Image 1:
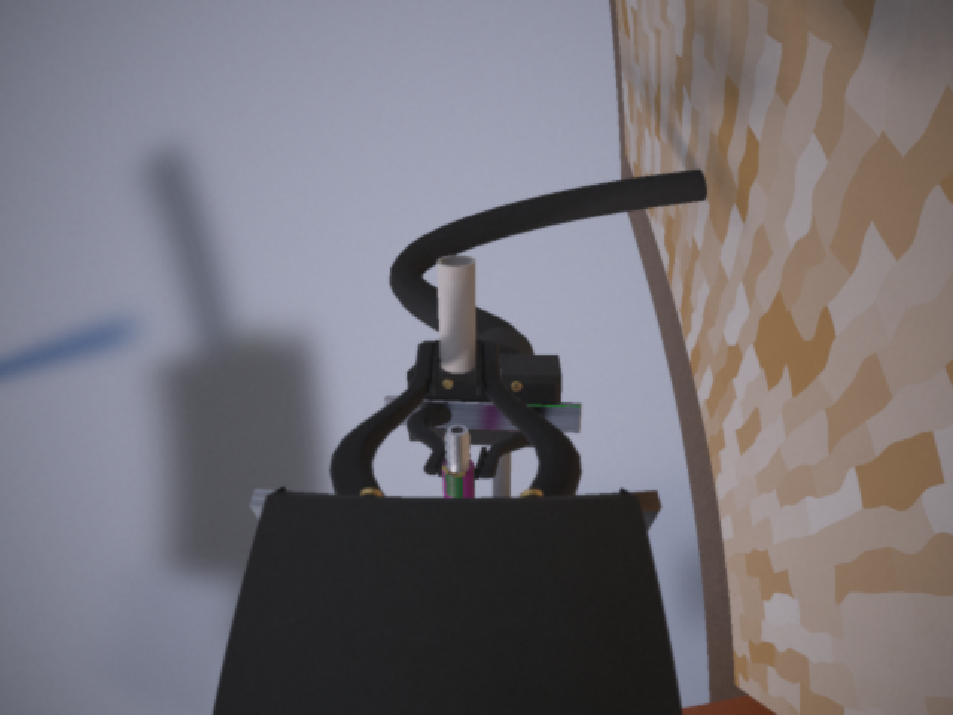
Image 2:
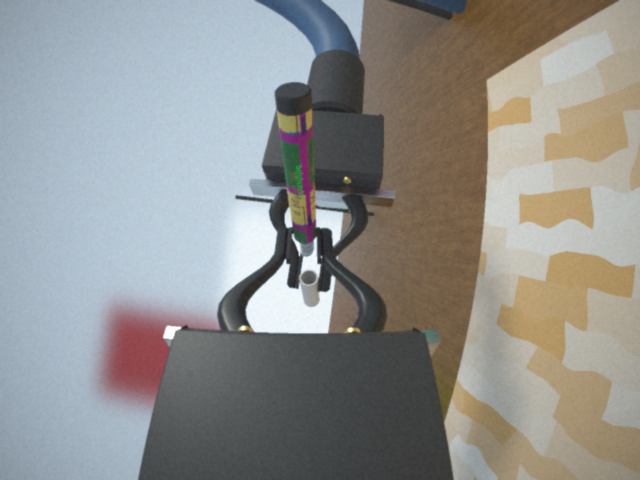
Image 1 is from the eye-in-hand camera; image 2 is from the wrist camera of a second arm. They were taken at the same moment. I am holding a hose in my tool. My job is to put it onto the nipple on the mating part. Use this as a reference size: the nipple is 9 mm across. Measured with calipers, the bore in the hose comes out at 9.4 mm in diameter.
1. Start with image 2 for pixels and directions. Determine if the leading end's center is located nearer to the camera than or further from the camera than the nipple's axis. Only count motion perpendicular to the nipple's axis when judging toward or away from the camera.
Nearer
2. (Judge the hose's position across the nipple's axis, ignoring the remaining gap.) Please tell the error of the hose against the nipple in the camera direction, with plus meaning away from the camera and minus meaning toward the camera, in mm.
-4 mm
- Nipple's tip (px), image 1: [457, 430]
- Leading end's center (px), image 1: [458, 364]
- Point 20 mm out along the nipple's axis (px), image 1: [456, 379]
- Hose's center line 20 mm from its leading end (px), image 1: [457, 308]
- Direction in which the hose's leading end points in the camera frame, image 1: [0.01, 0.88, 0.47]
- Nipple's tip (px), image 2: [306, 251]
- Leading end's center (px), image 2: [308, 277]
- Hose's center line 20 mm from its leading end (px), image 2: [310, 290]
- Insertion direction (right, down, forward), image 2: [-0.03, -0.59, -0.81]
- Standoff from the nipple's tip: 23 mm
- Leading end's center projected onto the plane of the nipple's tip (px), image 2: [306, 256]
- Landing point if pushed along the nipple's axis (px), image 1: [459, 424]
